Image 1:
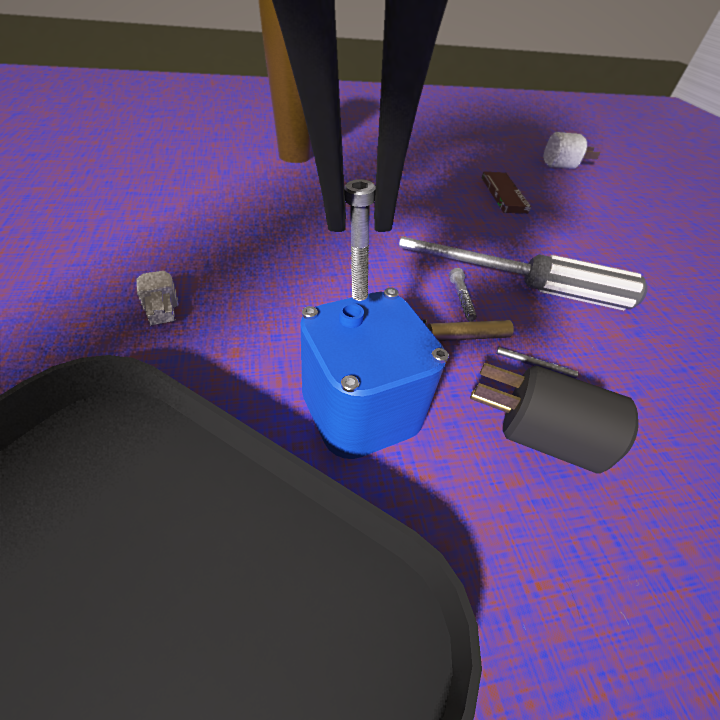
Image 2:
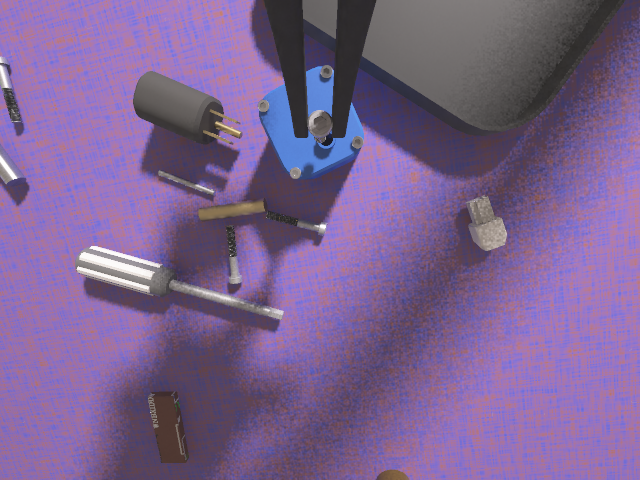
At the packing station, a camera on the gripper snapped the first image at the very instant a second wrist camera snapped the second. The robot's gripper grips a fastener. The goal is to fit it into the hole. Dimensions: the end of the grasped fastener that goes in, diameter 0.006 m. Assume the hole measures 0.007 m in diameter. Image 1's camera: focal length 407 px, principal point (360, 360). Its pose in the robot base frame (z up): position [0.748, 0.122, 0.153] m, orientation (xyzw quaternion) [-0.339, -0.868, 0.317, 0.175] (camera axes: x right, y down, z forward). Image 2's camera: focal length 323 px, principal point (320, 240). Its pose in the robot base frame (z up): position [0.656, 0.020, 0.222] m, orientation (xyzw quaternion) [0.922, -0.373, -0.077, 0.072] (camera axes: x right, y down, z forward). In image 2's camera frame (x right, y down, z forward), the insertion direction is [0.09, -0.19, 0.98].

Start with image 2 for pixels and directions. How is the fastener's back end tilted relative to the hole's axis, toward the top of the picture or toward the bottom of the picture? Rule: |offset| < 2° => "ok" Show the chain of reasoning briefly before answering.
Tip at (320, 136)
30 mm back along its center line: (320, 127)
If it were straight, that would be at (313, 127)
The difference has a component of 0.1 px toward the bottom of the picture
At about 2.65 px/mm, that's 0.1 / 2.65 = 0.0 mm
Its back end leans asin(0.0 / 30) = 0° that way
Final answer: ok

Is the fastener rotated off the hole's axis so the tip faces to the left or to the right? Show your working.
Tip at (320, 136)
30 mm back along its center line: (320, 127)
If it were straight, that would be at (313, 127)
The difference has a component of 6.7 px to the right
At about 2.52 px/mm, that's 6.7 / 2.52 = 2.7 mm
Its back end leans asin(2.7 / 30) = 5° that way, so its tip points to the left
Final answer: left

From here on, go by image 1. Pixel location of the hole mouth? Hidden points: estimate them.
(351, 311)

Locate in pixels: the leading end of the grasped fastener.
(359, 296)

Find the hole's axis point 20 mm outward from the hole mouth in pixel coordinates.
(355, 267)

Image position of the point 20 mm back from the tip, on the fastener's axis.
(359, 248)

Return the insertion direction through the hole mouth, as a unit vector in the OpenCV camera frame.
[-0.09, 0.67, 0.74]

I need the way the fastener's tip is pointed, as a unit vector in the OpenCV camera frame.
[0.00, 0.67, 0.74]

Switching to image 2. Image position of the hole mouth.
(326, 139)

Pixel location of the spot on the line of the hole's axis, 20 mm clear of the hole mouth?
(323, 133)

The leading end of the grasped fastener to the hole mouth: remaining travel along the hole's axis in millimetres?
7.7 mm

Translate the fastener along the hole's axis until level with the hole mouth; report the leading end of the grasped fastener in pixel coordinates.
(321, 138)

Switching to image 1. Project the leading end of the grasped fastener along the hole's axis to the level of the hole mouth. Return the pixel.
(358, 311)
